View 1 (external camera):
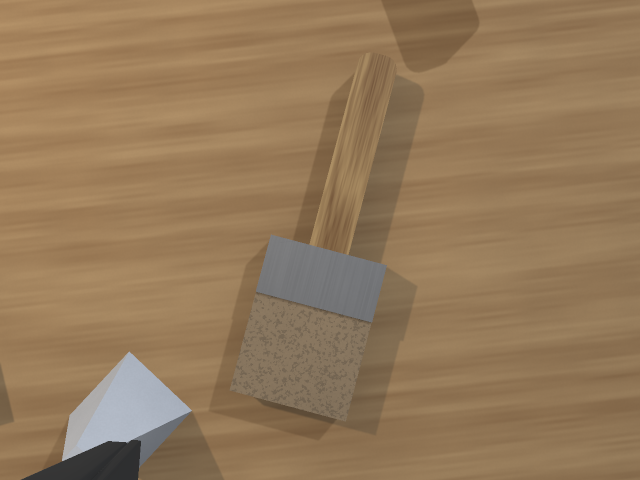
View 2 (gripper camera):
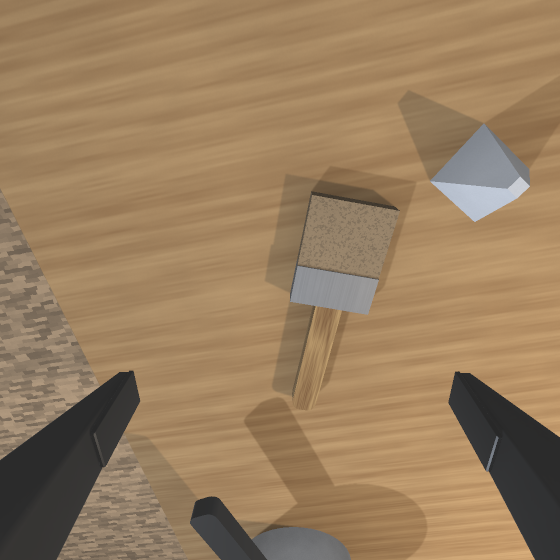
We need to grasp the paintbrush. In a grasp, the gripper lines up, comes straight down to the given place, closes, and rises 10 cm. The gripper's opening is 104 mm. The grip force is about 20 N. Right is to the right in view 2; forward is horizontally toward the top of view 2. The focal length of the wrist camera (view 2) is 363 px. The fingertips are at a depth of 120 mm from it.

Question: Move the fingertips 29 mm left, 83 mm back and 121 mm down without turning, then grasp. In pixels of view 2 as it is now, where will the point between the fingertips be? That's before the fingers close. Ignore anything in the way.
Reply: (250, 363)

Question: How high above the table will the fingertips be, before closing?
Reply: 10 mm

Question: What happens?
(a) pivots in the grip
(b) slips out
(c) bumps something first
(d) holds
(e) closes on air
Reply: c

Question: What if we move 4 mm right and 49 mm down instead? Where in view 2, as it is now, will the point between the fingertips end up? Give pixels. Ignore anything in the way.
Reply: (301, 314)
